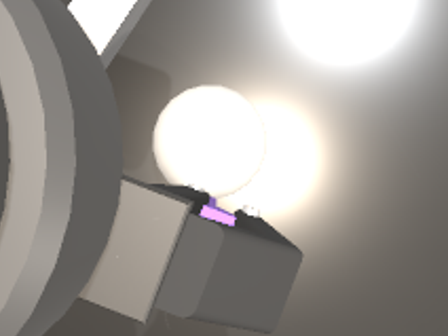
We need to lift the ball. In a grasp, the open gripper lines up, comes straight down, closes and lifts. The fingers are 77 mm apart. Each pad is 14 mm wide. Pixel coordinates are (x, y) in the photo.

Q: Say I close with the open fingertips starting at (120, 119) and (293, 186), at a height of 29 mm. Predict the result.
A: It's held firmly, and lifts cleanly.
